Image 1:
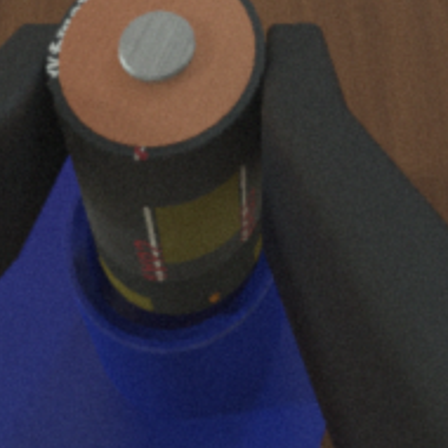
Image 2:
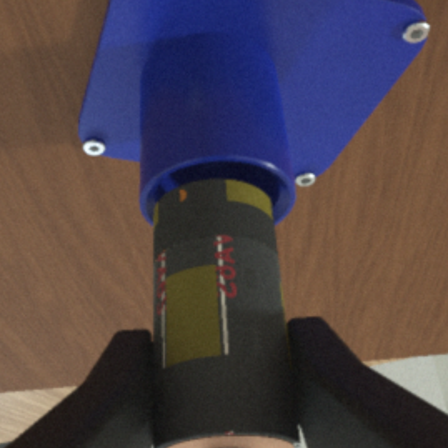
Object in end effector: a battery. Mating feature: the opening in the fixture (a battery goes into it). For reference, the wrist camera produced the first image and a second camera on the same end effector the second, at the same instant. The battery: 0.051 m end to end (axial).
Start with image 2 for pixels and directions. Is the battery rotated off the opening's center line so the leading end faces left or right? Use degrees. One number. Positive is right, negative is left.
1
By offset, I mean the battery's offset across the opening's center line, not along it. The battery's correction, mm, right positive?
1 mm
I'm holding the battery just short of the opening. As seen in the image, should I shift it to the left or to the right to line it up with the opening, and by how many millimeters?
To the right, 1 mm
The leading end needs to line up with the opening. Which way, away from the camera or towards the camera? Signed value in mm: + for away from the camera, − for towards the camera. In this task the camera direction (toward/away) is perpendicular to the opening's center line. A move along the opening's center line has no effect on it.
0
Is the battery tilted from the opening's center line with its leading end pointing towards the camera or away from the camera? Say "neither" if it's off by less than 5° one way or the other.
neither
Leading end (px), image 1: [181, 220]
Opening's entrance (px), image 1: [174, 222]
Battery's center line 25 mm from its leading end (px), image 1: [171, 145]
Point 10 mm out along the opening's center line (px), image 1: [169, 196]
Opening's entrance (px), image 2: [217, 204]
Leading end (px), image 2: [212, 211]
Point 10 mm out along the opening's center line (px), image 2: [221, 243]
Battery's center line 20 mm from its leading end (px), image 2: [217, 295]
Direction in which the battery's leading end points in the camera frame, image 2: [-0.04, -0.81, 0.58]
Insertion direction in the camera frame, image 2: [-0.05, -0.81, 0.59]
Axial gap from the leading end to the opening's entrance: 2 mm
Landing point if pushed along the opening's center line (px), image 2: [212, 204]
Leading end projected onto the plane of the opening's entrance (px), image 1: [182, 225]
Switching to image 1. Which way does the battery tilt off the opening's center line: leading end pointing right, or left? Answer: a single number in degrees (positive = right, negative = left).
-1
